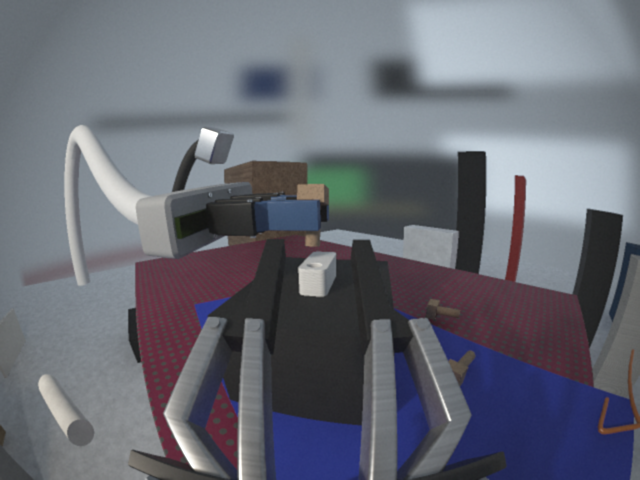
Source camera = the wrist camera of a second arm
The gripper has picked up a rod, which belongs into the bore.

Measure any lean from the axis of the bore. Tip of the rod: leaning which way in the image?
Left

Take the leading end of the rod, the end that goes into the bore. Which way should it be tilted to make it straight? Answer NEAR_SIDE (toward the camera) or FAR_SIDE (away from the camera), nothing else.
FAR_SIDE
